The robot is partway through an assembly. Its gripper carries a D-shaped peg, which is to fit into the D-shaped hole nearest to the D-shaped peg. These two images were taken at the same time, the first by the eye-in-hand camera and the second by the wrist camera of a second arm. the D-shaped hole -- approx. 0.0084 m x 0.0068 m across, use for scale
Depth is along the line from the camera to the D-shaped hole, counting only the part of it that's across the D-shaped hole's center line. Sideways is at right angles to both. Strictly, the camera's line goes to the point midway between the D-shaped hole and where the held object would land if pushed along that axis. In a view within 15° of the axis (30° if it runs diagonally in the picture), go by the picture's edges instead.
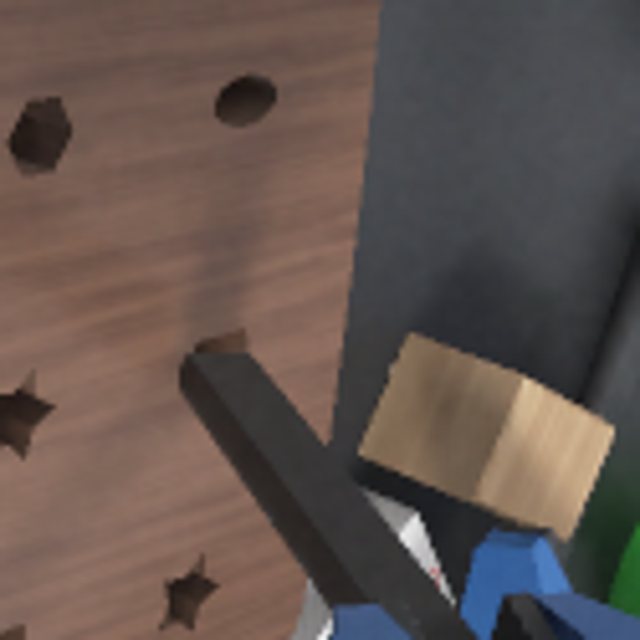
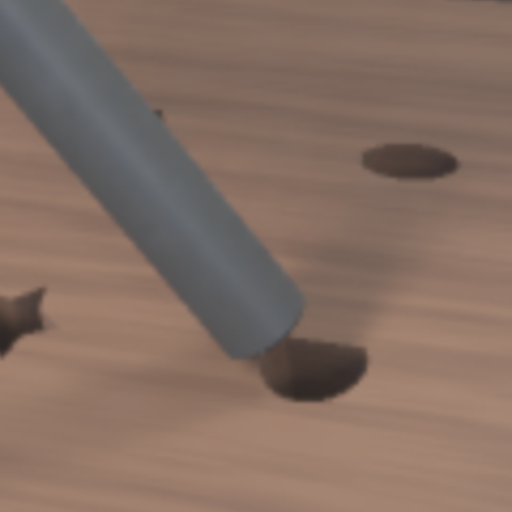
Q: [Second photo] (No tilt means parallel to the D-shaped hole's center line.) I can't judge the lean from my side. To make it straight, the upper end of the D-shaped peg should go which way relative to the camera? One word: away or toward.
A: toward
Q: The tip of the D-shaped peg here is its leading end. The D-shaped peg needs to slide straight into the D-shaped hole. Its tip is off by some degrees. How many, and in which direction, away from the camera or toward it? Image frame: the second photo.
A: 14 degrees, toward the camera.
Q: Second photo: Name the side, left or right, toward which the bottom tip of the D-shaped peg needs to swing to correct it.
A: left
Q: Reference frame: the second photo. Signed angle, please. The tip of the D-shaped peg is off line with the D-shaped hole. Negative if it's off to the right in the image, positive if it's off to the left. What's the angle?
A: -27°
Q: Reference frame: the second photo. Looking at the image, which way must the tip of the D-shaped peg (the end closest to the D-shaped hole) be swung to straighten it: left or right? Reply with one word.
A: left
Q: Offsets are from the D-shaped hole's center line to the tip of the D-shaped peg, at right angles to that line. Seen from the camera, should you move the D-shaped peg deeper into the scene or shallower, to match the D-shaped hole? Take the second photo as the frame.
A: Shallower
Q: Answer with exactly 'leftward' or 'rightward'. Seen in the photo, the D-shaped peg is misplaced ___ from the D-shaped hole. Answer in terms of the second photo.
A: leftward
